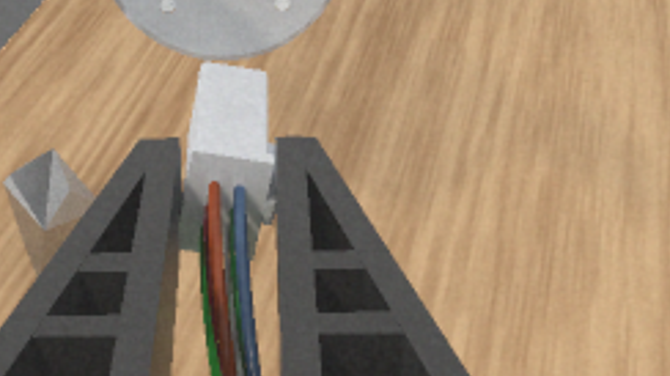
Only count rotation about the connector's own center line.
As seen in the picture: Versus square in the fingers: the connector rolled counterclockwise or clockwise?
clockwise
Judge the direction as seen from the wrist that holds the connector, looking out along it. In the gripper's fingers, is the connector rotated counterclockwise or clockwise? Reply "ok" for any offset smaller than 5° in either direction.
clockwise
